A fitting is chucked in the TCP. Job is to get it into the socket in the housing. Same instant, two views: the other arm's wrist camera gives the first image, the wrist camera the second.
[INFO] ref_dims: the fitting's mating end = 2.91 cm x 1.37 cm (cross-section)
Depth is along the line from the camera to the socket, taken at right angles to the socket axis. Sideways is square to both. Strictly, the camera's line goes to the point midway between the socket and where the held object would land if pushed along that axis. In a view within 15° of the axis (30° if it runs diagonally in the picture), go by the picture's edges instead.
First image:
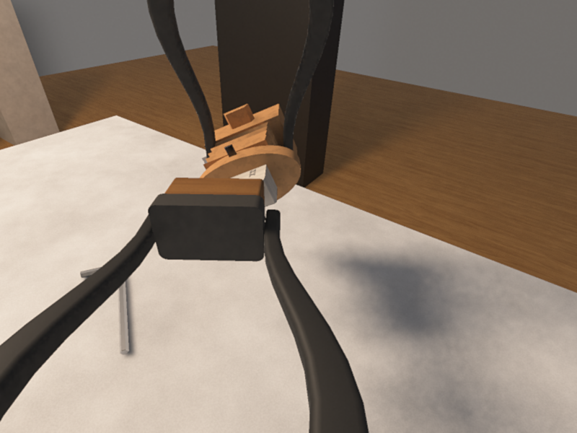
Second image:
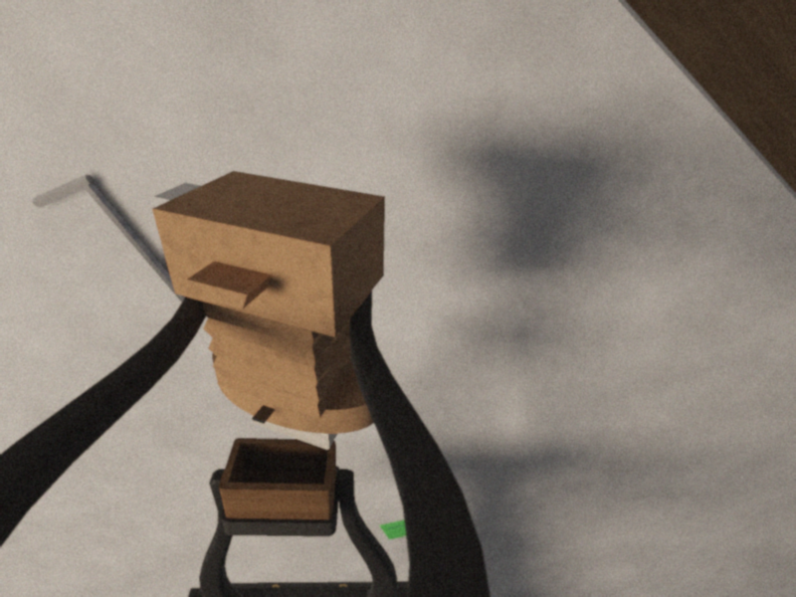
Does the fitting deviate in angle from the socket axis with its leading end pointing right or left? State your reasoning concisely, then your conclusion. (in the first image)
Leading end at (241, 202)
50 mm back along its center line: (250, 157)
If it were straight, that would be at (253, 158)
The difference has a component of 2.8 px left
At about 1.74 px/mm, that's 2.8 / 1.74 = 1.6 mm
Its tail end leans asin(1.6 / 50) = 2° that way, so its leading end points right
Answer: right
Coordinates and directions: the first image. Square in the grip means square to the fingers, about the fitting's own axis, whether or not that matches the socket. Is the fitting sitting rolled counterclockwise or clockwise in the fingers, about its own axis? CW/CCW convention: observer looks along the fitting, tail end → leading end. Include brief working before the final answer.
Across its leading end, its midline runs from (214, 211) to (269, 191)
Square in the fingers, that would run from (211, 202) to (271, 202)
So it's rolled about 22° clockwise
Answer: clockwise
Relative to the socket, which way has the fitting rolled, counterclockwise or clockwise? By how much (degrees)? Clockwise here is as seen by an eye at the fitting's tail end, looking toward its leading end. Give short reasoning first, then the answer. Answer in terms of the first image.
Across its leading end, its midline runs from (214, 211) to (269, 191)
Matched to the socket, that would run from (211, 202) to (271, 202)
So it's rolled about 22° clockwise
Answer: clockwise, 22 degrees
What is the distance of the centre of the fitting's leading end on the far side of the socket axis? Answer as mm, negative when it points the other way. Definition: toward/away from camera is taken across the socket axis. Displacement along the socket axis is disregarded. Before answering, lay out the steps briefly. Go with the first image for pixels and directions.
The first image: leading end at (241, 202), socket at (221, 200)
The second image: leading end at (300, 422), socket at (280, 463)
Let g be the gap along the axis, d the offset away from the first image's camera, and s the offset to the right in the first image
s ≈ 8.5 mm
In the first image it looks 2.8 mm out along the axis: 0.54 g - 0.84 d + 0.05 s = 2.8
In the second image it looks 11.7 mm out along the axis: 0.62 g + 0.78 d + 0.06 s = 11.7
Solving: g = 11.9 mm, d = 4.9 mm
Answer: +4.9
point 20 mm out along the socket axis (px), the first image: (229, 179)
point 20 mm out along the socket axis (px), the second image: (275, 422)
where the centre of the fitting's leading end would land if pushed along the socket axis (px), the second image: (302, 445)
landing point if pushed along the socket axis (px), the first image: (237, 216)
